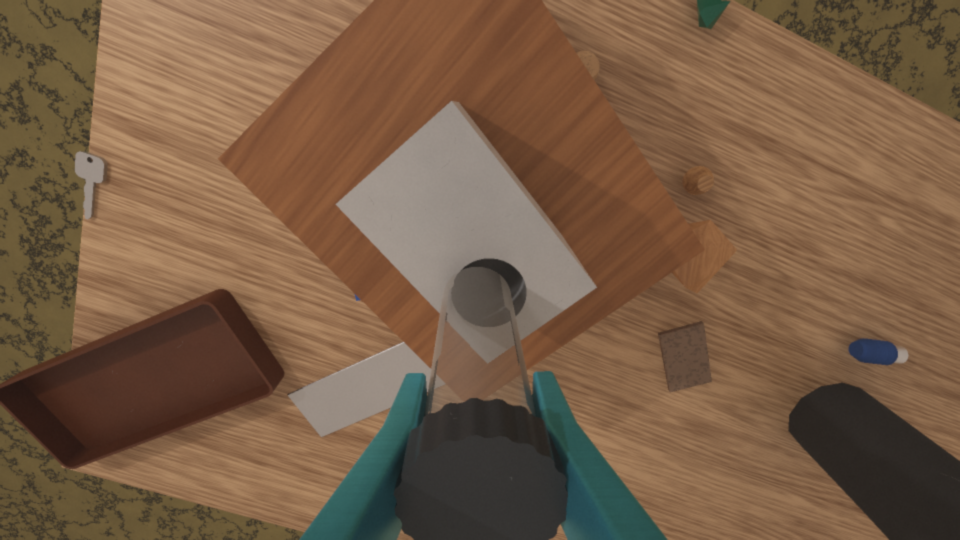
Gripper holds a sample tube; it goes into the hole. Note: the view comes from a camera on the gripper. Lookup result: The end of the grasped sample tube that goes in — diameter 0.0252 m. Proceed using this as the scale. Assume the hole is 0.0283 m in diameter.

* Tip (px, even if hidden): [476, 297]
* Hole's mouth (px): [488, 293]
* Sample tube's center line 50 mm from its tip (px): [478, 378]
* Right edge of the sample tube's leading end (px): [507, 296]
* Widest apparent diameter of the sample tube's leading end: 61 px
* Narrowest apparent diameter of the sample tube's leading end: 55 px
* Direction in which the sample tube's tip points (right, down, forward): [-0.02, -0.36, 0.93]
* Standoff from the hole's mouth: 2.3 mm
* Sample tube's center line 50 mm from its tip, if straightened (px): [477, 378]
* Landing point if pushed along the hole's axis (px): [476, 295]
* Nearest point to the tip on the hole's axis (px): [489, 296]
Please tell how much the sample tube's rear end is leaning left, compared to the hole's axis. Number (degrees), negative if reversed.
0
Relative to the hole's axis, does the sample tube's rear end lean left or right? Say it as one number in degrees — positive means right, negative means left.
0
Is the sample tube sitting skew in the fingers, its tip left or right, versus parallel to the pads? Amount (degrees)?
0 deg
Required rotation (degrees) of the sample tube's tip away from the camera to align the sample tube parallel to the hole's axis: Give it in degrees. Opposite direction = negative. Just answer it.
0
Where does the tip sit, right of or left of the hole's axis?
Left
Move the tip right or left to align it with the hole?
Right
